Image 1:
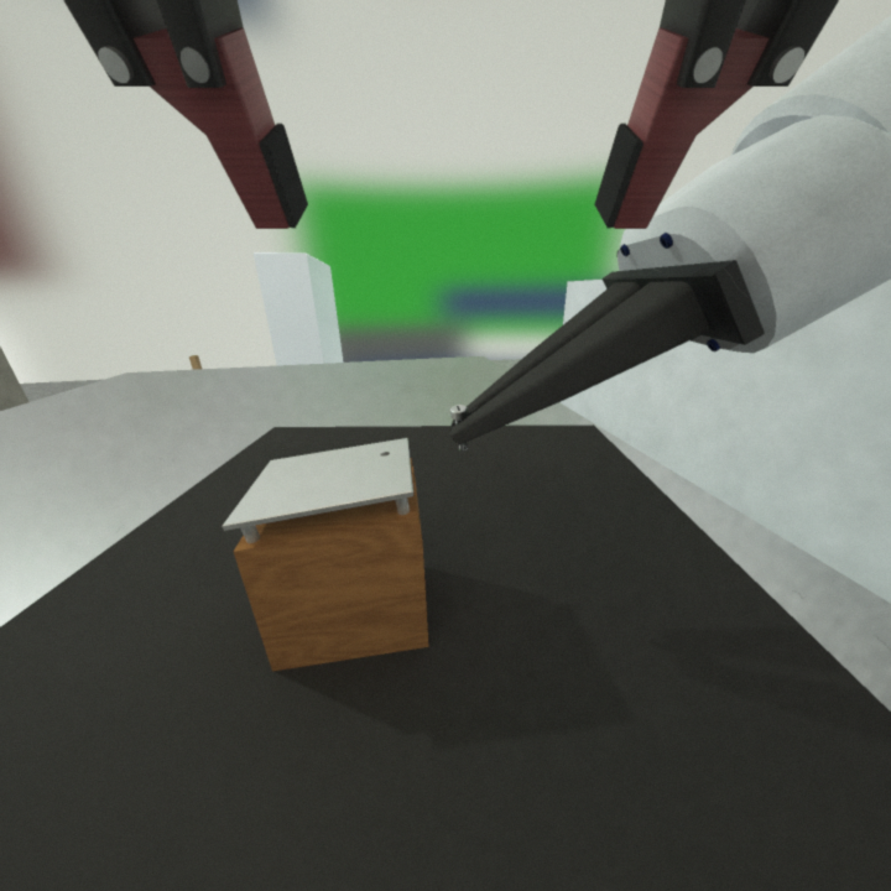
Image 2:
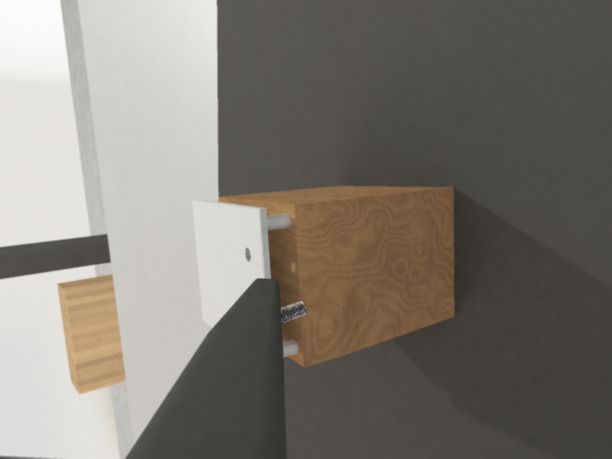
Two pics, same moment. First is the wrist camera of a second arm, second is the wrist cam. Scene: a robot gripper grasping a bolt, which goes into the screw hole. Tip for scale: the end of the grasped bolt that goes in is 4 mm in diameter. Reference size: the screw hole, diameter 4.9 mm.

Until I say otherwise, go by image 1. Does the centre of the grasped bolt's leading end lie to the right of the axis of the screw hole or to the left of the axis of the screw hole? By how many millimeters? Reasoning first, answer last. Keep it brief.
Tip at [463, 448], screw hole at [385, 454]
Gap along the axis ≈ 0.4 mm
Pushed straight in, it lands at [463, 449]
Its miss has a component of 78.1 px right
Scale that way ≈ 2.04 px/mm
Offset = 78.1 / 2.04 = 38.3 mm
Final answer: right, 38.3 mm

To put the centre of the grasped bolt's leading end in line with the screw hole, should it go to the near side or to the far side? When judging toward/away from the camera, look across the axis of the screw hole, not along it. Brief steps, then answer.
Image 1: tip at [463, 448], screw hole at [385, 454]
Image 2: tip at [303, 307], screw hole at [247, 254]
Let g be the gap along the axis, d the offset away from image 1's camera, and s the offset to the right in image 1
s ≈ 38.3 mm
In image 1 it looks -5.3 mm out along the axis: 0.91 g + 0.41 d - 0.05 s = -5.3
In image 2 it looks 16.7 mm across the axis (down is positive): -0.98 d + 0.2 s = 16.7
Solving: g = 0.4 mm, d = -9.2 mm
Final answer: far side

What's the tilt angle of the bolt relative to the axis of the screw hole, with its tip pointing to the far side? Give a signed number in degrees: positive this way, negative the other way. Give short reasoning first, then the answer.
If it were straight, the bolt would be seen about 64° from end-on
It's seen about 57° from end-on
Its back end leans 64 - 57 = 7° to the near side, so its tip points to the far side
Final answer: 7

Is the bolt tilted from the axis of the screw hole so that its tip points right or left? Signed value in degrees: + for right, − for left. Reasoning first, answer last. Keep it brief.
Tip at [463, 448]
20 mm back along its center line: [458, 411]
If it were straight, that would be at [459, 409]
The difference has a component of 1.2 px left
At about 2.17 px/mm, that's 1.2 / 2.17 = 0.6 mm
Its back end leans asin(0.6 / 20) = 2° that way, so its tip points right
Final answer: 2
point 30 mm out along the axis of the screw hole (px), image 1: [372, 396]
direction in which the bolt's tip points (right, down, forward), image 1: [0.12, 0.85, 0.52]
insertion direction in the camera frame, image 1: [0.11, 0.91, 0.40]
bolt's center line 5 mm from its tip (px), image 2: [287, 313]
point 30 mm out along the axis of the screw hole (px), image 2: [157, 268]
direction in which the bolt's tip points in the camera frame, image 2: [0.86, -0.25, 0.44]
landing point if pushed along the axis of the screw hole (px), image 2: [304, 307]

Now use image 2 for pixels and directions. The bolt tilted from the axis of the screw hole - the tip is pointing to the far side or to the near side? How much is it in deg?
near side, 4°
